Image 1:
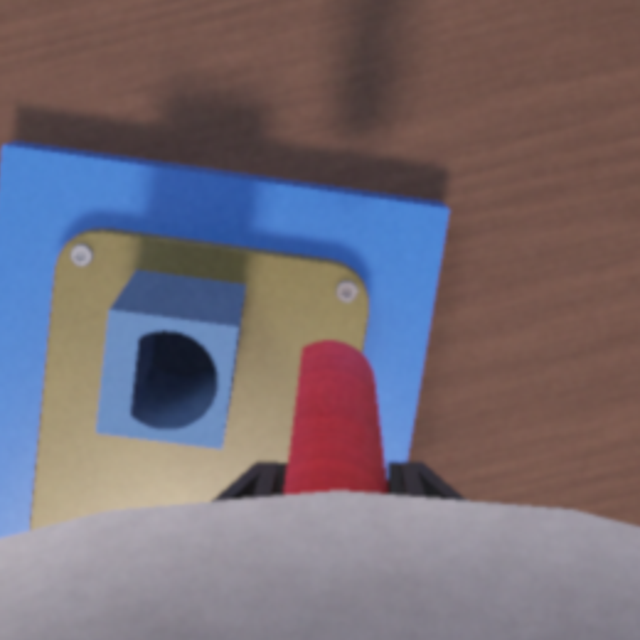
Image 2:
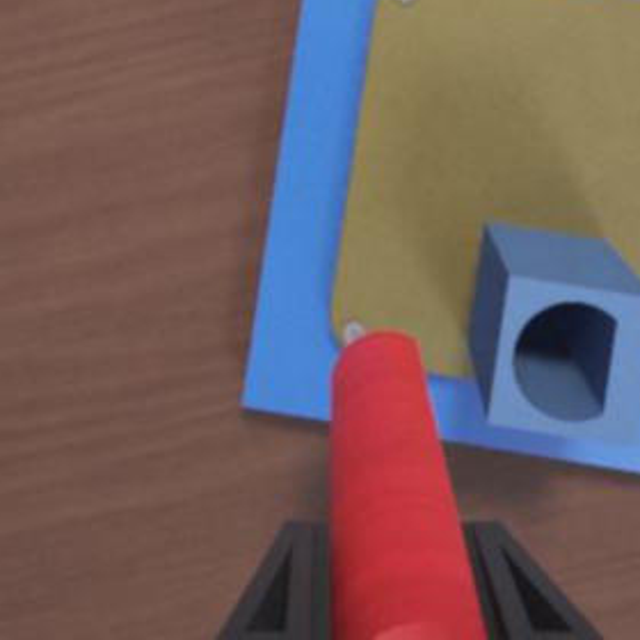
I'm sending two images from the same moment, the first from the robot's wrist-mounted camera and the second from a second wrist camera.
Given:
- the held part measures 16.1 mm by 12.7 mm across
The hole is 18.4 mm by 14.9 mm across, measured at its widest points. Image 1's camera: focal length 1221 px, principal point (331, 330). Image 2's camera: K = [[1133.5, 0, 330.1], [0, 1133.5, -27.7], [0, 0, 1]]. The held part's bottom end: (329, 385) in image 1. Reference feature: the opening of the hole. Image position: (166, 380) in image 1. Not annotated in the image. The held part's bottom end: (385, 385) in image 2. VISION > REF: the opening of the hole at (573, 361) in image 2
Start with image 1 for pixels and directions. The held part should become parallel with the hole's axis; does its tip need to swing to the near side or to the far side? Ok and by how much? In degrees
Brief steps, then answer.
If it were straight, the held part would be seen about 16° from end-on
It's seen about 15° from end-on
Its tail end leans 16 - 15 = 1° to the near side, so its tip points to the far side
=> 1° to the near side

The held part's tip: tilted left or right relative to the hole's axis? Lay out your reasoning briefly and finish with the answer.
Tip at (329, 385)
30 mm back along its center line: (327, 439)
If it were straight, that would be at (335, 440)
The difference has a component of 8.1 px left
At about 6.75 px/mm, that's 8.1 / 6.75 = 1.2 mm
Its tail end leans asin(1.2 / 30) = 2° that way, so its tip points right
=> Right

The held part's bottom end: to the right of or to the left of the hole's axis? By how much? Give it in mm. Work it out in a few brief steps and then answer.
Tip at (329, 385), hole at (166, 380)
Gap along the axis ≈ 8.3 mm
Pushed straight in, it lands at (327, 372)
Its miss has a component of 158.8 px right
Scale that way ≈ 5.63 px/mm
Offset = 158.8 / 5.63 = 28.2 mm
=> 28.2 mm right

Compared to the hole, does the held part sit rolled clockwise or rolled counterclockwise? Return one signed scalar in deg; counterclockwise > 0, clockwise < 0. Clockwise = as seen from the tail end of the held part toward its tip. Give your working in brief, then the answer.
Across its tip, its midline runs from (292, 385) to (365, 385)
Matched to the hole, that would run from (292, 380) to (365, 390)
So it's rolled about 9° counterclockwise
=> +9

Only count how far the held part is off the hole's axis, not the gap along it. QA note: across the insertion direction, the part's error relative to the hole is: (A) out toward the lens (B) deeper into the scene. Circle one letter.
A

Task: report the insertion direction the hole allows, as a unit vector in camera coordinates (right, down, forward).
[-0.03, -0.23, 0.97]

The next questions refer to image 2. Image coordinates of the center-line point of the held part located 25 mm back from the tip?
(394, 459)

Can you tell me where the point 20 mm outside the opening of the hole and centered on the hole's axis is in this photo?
(598, 411)

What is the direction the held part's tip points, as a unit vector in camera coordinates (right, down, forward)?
[0.00, 0.00, 1.00]

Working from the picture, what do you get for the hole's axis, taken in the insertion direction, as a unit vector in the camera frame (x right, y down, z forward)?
[0.04, 0.01, 1.00]

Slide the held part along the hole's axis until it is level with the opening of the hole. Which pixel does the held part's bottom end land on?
(384, 366)

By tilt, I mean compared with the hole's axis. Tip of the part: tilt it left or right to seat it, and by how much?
Right by 2°

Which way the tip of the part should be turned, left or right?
It should be turned to the right.
